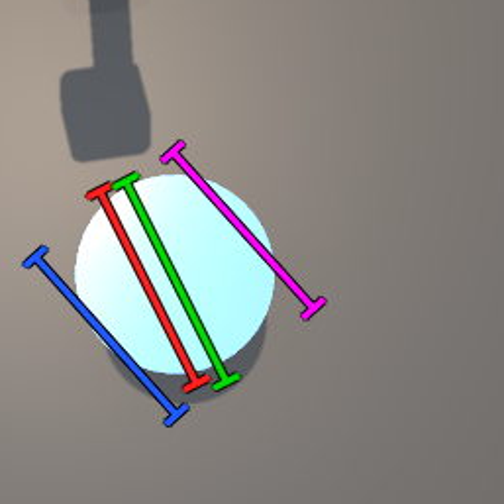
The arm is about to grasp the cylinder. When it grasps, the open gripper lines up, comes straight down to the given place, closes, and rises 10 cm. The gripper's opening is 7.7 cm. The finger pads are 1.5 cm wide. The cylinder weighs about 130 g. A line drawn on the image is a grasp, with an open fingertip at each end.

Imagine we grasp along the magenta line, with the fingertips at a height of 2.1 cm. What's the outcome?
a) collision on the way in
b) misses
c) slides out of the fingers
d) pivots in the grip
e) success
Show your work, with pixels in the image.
Open fingertips: (172, 152) and (313, 308)
Way in: clear.
The fingers overlap it by 2.3 cm from their tips.
They meet a corner or a slope.
That's too steep for friction to hold.
Answer: c
